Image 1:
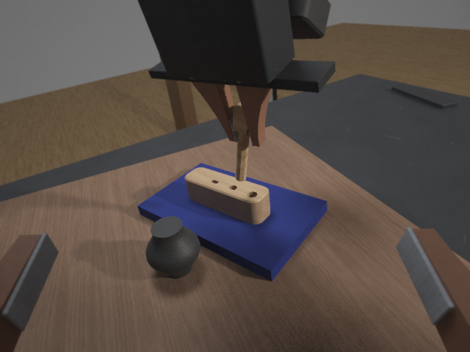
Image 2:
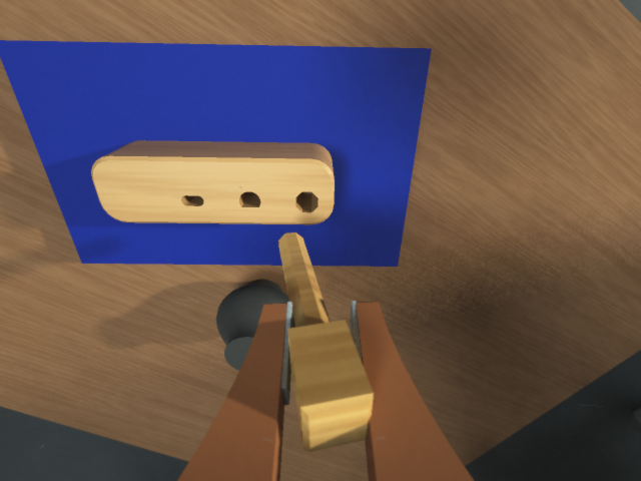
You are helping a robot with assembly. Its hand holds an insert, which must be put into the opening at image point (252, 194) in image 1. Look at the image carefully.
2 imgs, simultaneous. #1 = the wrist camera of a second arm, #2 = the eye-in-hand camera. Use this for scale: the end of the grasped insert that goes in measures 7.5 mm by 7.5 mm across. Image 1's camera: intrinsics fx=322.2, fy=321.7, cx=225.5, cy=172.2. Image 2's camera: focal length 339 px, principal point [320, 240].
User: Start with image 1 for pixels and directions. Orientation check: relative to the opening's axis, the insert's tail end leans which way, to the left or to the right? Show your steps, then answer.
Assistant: Leading end at [240, 178]
50 mm back along its center line: [244, 118]
If it were straight, that would be at [232, 115]
The difference has a component of 11.7 px to the right
At about 1.5 px/mm, that's 11.7 / 1.5 = 7.8 mm
Its tail end leans asin(7.8 / 50) = 9° that way, so its leading end points to the left
Final answer: Right

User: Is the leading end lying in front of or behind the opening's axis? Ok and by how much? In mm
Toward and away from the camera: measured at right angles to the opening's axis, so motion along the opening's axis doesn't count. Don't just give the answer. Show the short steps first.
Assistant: Image 1: leading end at [240, 178], opening at [252, 194]
Image 2: leading end at [291, 243], opening at [306, 202]
Let g be the gap along the axis, d the offset away from image 1's camera, and s the offset to the right in image 1
s ≈ -7.4 mm
In image 1 it looks 13.1 mm out along the axis: 0.82 g + 0.58 d + 0.01 s = 13.1
In image 2 it looks 13.0 mm out along the axis: 0.4 g - 0.67 d - 0.63 s = 13.0
Solving: g = 17.5 mm, d = -2.0 mm
Final answer: 2.0 mm in front

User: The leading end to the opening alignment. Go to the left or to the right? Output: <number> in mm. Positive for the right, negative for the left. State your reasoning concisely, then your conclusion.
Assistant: Leading end at [240, 178], opening at [252, 194]
Gap along the axis ≈ 17.6 mm
Pushed straight in, it lands at [243, 197]
Its miss has a component of 9.5 px to the left
Scale that way ≈ 1.28 px/mm
Offset = 9.5 / 1.28 = 7.4 mm
Final answer: +7.4

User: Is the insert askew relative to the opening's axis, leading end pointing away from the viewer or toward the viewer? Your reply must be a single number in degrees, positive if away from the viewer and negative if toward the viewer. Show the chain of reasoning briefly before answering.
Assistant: Leading end at [240, 178]
50 mm back along its center line: [244, 118]
If it were straight, that would be at [232, 115]
The difference has a component of 3.2 px toward the viewer
At about 0.56 px/mm, that's 3.2 / 0.56 = 5.7 mm
Its tail end leans asin(5.7 / 50) = 7° that way, so its leading end points away from the viewer
Final answer: +7
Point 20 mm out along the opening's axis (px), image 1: [249, 172]
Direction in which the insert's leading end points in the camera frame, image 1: [-0.03, 0.79, 0.61]
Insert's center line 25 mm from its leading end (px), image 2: [303, 292]
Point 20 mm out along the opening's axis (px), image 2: [305, 229]
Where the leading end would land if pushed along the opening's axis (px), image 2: [294, 218]
